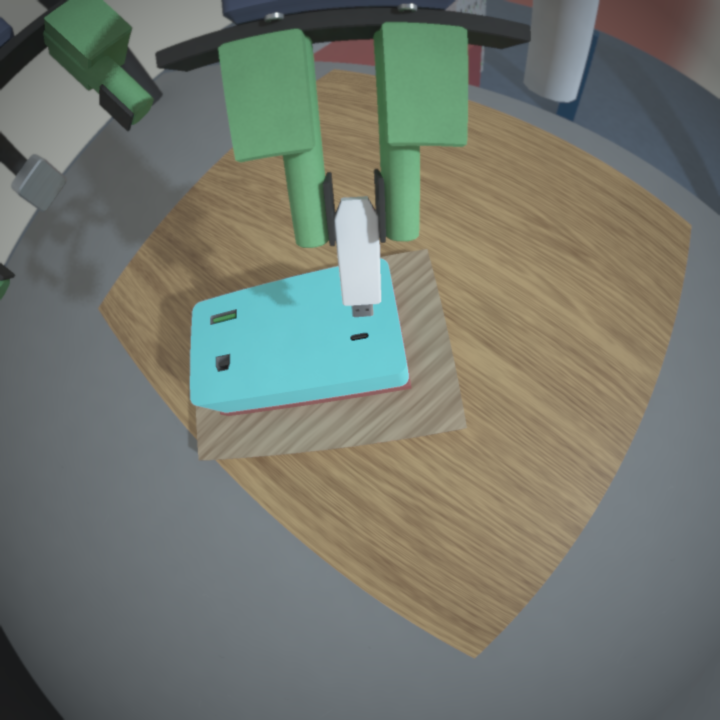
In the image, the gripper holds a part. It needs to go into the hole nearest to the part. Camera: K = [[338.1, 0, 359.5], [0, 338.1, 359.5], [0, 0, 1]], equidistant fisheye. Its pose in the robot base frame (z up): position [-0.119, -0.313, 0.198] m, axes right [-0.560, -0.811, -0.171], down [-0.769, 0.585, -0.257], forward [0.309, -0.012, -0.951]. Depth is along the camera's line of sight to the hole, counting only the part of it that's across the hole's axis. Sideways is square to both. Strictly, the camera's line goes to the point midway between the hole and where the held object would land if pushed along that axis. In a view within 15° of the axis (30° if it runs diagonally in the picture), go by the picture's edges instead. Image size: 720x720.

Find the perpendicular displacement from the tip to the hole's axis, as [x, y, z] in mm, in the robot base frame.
[4.6, 4.4, 0.0]

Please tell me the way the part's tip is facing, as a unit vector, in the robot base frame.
[-0.40, 0.38, -0.84]

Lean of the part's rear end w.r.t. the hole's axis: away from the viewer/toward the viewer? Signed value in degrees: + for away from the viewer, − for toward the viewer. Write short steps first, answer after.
Tip at (362, 315)
30 mm back along its center line: (357, 242)
If it were straight, that would be at (346, 278)
The difference has a component of 35.6 px away from the viewer
At about 2.58 px/mm, that's 35.6 / 2.58 = 13.8 mm
Its rear end leans asin(13.8 / 30) = 27° that way, so its tip points toward the viewer
So: 27

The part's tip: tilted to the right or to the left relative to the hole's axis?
Left

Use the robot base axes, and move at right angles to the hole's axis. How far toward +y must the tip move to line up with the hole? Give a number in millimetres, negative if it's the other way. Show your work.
Move to the right ≈ -5.2 mm, along [-0.18, -0.98, 0.00]
Move away from the viewer ≈ 3.7 mm, along [0.98, -0.18, 0.00]
y: -5.2 × -0.98 + 3.7 × -0.18 = 4.4 mm
So: 4.4

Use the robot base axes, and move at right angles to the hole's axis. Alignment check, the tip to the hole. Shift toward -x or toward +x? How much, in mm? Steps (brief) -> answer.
Move to the right ≈ -5.2 mm, along [-0.18, -0.98, 0.00]
Move away from the viewer ≈ 3.7 mm, along [0.98, -0.18, 0.00]
x: -5.2 × -0.18 + 3.7 × 0.98 = 4.6 mm
So: +x, 4.6 mm

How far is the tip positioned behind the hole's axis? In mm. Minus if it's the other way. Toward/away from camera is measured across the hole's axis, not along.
-3.7

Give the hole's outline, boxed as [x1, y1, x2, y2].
[349, 332, 368, 341]

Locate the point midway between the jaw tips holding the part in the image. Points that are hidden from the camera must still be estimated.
(357, 234)

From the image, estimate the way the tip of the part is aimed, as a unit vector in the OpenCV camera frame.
[0.06, 0.74, 0.67]

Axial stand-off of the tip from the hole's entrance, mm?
27.8 mm

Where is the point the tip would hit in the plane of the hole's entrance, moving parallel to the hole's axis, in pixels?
(372, 338)
